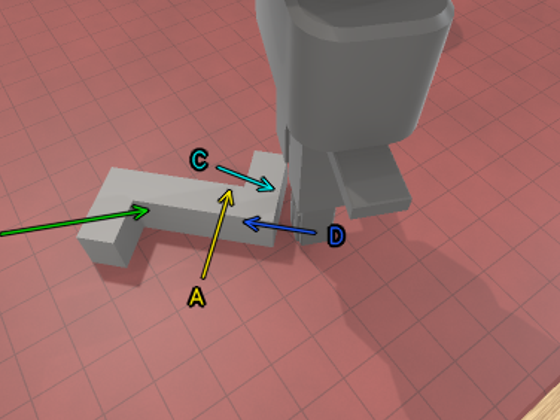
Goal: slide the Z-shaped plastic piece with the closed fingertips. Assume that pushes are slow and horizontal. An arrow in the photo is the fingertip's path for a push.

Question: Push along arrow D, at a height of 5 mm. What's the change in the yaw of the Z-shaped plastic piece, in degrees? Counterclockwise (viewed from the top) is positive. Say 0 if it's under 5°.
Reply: 0
